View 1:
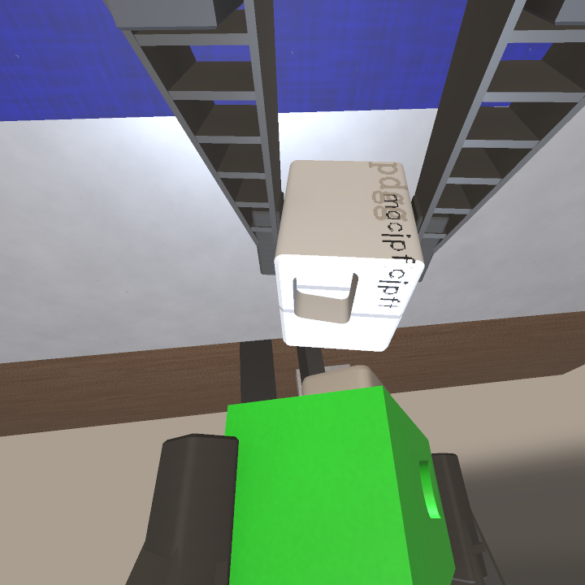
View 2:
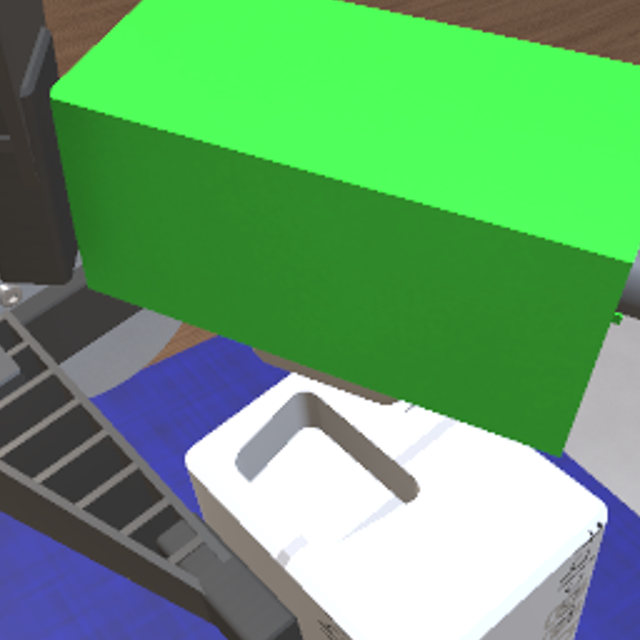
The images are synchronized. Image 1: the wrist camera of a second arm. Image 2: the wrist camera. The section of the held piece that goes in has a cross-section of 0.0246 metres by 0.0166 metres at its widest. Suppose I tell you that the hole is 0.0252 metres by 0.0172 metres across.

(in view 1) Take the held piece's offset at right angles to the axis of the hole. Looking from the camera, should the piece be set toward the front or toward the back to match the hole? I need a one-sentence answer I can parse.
It should be set toward the front.
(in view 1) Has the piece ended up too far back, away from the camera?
Yes
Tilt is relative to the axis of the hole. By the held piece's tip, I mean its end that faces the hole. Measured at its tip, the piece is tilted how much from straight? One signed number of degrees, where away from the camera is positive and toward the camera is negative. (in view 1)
-4°
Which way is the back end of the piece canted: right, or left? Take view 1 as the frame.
It's canted right.
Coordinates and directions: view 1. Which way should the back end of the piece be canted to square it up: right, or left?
It should be canted left.
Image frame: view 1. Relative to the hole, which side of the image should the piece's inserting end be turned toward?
Right
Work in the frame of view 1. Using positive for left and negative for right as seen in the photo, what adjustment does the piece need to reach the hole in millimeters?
+6.4 mm
